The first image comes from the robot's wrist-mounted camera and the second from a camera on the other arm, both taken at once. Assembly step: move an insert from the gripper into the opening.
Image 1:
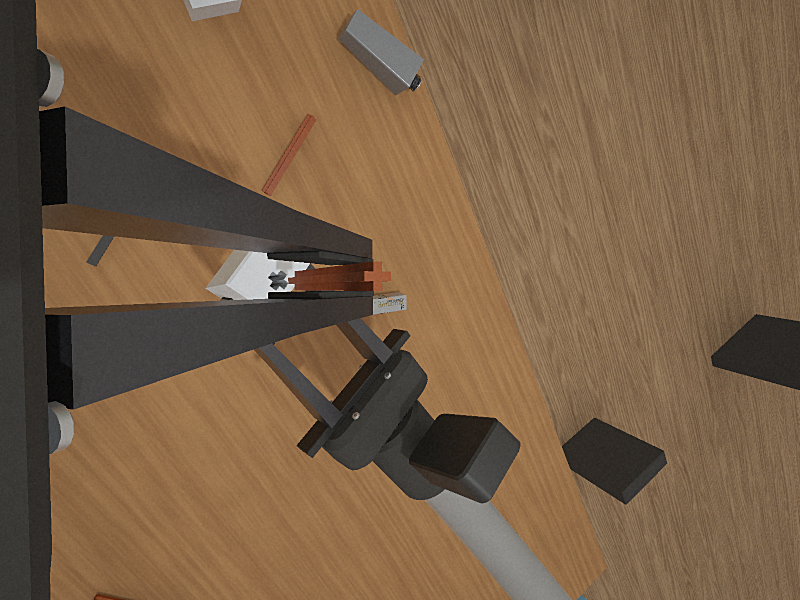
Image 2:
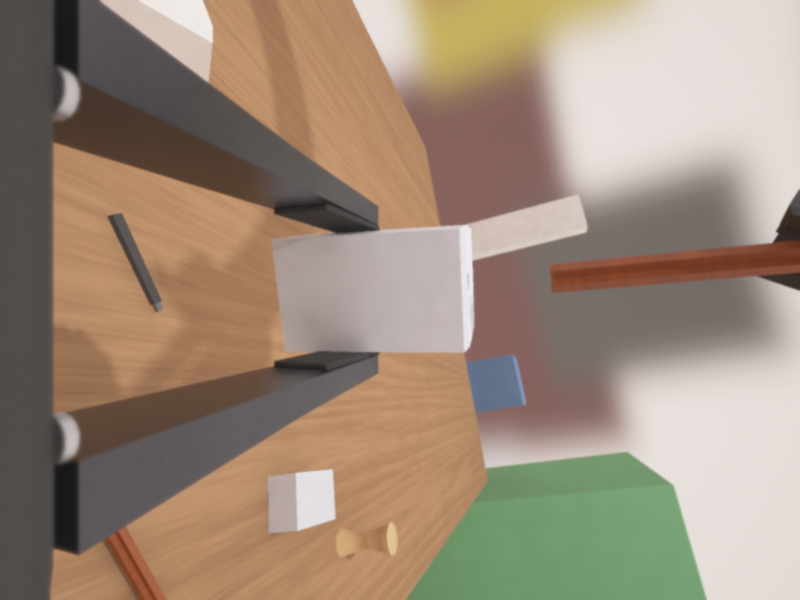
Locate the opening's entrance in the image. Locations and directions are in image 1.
(278, 280)
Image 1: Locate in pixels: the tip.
(297, 280)
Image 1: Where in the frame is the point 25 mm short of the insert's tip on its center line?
(314, 279)
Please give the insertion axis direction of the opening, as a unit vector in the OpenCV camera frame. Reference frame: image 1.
[-0.54, 0.01, 0.84]
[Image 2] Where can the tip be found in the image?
(552, 278)
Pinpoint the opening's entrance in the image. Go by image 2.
(468, 280)
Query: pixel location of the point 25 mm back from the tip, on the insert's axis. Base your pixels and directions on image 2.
(645, 270)
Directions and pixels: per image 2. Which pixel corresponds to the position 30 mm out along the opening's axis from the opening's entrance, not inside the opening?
(571, 277)
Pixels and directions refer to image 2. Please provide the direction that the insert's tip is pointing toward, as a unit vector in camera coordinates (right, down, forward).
[-0.97, 0.08, 0.21]
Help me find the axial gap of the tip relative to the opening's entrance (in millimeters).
24.3
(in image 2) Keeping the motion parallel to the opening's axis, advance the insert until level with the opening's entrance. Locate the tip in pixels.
(468, 281)
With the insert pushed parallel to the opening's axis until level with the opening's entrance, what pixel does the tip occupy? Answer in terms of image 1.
(281, 283)
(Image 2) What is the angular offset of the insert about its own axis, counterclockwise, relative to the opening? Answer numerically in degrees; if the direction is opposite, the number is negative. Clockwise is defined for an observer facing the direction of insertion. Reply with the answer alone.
+36
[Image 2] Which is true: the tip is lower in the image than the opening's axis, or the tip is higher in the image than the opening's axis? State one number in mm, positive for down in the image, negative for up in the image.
+0.1
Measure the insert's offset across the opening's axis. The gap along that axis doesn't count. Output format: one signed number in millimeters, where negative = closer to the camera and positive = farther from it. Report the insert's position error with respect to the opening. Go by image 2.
-2.1
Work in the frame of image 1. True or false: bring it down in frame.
False
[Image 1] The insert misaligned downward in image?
Yes
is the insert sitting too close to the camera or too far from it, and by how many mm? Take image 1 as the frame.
too far from the camera, 1.3 mm
